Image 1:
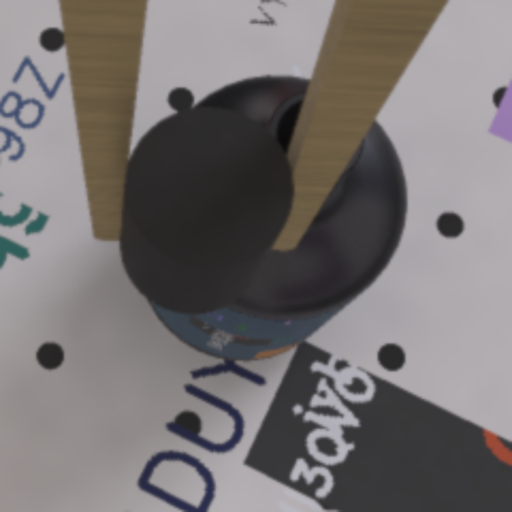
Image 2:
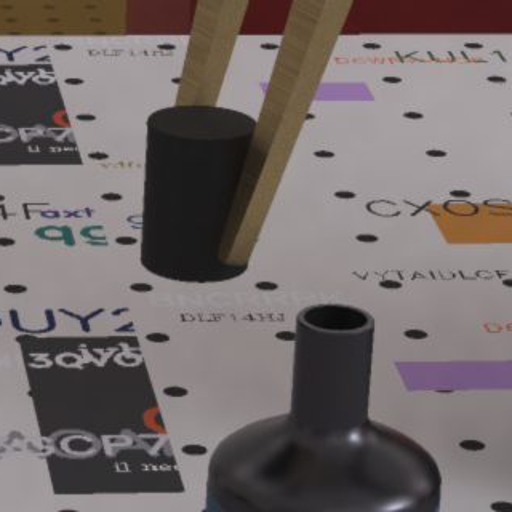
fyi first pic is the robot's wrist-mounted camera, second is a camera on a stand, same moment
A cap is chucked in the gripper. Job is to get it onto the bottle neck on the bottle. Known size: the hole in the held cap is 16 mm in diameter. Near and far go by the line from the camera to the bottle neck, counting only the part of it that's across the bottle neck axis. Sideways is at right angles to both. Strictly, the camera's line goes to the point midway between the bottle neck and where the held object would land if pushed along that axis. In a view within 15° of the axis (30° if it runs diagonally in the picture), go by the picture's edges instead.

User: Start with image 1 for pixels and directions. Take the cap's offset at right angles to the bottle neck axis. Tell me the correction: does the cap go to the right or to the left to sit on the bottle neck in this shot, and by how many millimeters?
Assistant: To the right, 8.3 millimeters
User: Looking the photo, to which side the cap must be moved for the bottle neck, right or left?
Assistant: Right
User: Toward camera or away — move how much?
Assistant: 25.1 mm away from the camera.
